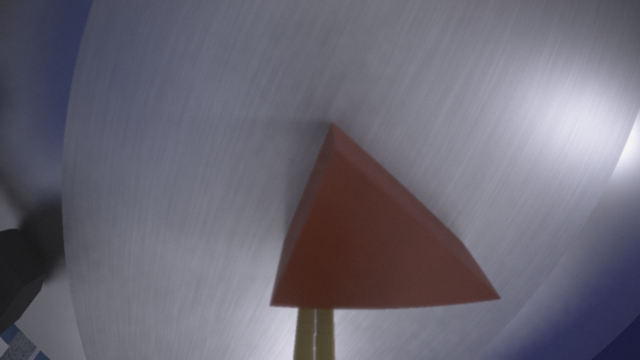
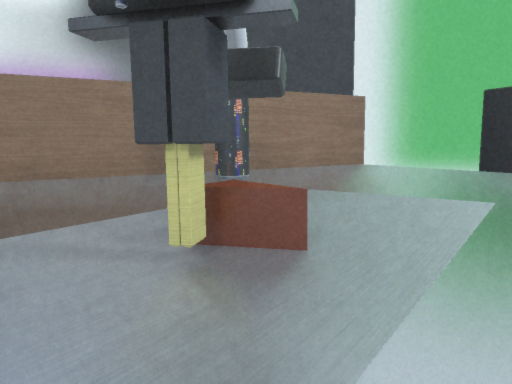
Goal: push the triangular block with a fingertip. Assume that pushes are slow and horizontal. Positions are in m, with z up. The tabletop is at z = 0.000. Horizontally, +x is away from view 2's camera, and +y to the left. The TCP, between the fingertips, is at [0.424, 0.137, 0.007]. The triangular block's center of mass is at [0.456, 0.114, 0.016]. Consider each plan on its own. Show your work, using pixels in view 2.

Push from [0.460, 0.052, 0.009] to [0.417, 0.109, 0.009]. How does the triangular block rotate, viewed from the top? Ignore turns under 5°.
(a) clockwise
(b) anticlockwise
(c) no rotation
Center of mass: [240, 212]
Path: [349, 222] to [246, 243]
Looking along the push, its line passes 0.034 m left of the center of mass.
Pushing on the left turns it clockwise.
Answer: a

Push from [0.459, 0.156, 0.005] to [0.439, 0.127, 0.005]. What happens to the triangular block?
Center of mass: [240, 212]
Path: [165, 231] to [213, 240]
Looking along the push, its line passes 0.022 m right of the center of mass.
Pushing on the right turns it counterclockwise.
Answer: It slides, and turns counterclockwise by about 40° (seen from above).

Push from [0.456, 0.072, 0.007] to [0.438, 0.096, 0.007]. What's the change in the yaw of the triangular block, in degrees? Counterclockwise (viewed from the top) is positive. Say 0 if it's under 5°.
Center of mass: [240, 212]
Path: [314, 227] to [273, 235]
Looking along the push, its line passes 0.025 m left of the center of mass.
Pushing on the left turns it clockwise.
Answer: -29

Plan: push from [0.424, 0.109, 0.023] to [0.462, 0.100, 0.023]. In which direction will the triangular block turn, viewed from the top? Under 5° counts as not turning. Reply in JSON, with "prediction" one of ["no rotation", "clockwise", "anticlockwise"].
Center of mass: [240, 212]
Path: [246, 209] to [265, 197]
Looking along the push, its line passes 0.012 m right of the center of mass.
Pushing on the right turns it counterclockwise.
Answer: {"prediction": "anticlockwise"}

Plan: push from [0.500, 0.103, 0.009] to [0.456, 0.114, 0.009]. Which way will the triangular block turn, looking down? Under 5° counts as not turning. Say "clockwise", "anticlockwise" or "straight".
Center of mass: [240, 212]
Path: [258, 210] to [239, 224]
The line of the push goes through the center of mass.
The fingertip meets that side 39° from head-on, so it slides along it, and the force ends up right of the center of mass.
That turns it counterclockwise.
Answer: anticlockwise

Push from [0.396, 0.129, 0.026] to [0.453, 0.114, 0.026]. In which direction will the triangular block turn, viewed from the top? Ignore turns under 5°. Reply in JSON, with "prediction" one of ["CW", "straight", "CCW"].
Center of mass: [240, 212]
Path: [195, 215] to [238, 194]
The line of the push goes through the center of mass.
That leaves almost no lever to turn it.
Answer: {"prediction": "straight"}
